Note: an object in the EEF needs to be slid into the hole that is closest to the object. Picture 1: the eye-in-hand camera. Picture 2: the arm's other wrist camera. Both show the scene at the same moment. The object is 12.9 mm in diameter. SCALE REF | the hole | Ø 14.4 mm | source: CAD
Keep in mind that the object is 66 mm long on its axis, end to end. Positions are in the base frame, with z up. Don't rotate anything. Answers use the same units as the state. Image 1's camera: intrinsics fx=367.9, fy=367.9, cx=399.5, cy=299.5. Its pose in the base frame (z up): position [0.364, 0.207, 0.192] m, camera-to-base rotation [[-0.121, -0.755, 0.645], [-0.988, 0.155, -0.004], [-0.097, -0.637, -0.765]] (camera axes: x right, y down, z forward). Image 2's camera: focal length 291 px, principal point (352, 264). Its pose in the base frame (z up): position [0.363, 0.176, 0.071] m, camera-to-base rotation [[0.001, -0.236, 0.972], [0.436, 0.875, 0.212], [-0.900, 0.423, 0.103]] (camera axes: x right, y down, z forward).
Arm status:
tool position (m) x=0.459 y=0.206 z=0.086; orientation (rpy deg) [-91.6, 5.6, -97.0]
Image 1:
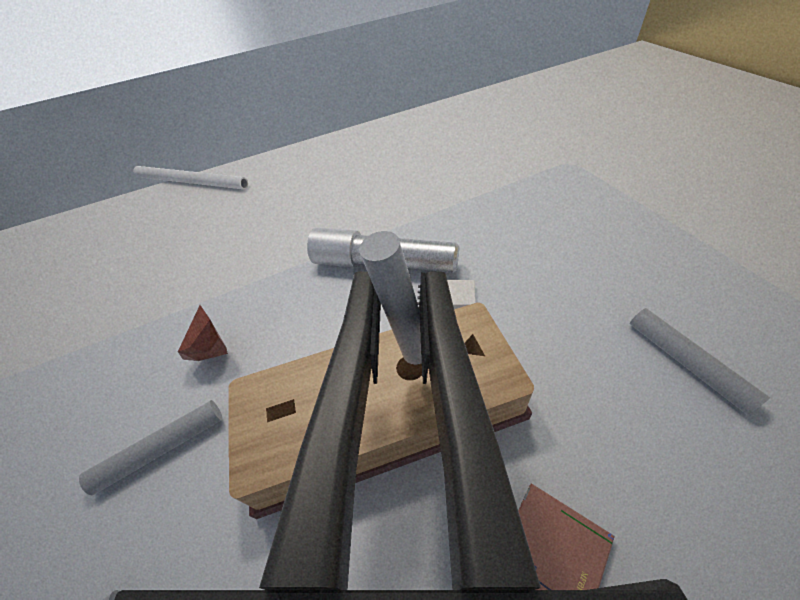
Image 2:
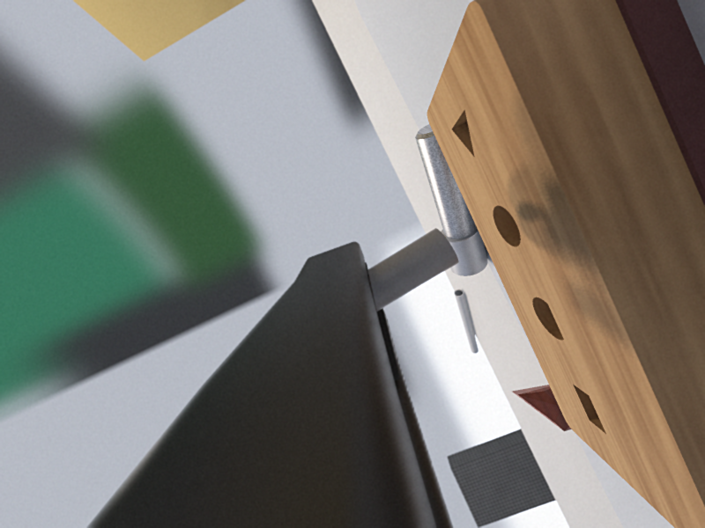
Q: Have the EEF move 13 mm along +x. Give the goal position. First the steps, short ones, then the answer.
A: Now at x=0.459 y=0.206 z=0.086
Move by x=0.013 y=0.000 z=0.000
x: 0.459 + 0.013 = 0.472
y: 0.206 + 0.000 = 0.206
z: 0.086 + 0.000 = 0.086
=> x=0.472 y=0.206 z=0.086

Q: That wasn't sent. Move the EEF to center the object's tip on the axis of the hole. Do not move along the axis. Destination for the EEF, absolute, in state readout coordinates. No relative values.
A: x=0.463 y=0.210 z=0.086
